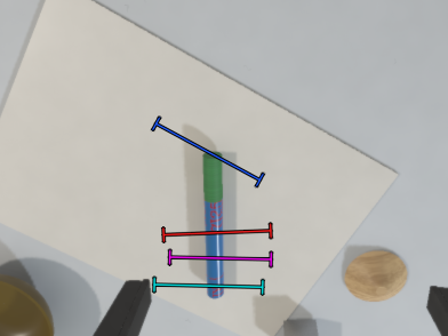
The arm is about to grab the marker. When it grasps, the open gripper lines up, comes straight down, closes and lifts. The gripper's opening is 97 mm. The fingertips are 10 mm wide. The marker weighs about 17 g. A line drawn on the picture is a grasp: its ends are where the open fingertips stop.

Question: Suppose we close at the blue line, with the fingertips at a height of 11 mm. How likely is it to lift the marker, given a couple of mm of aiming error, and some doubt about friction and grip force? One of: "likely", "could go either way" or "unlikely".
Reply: unlikely
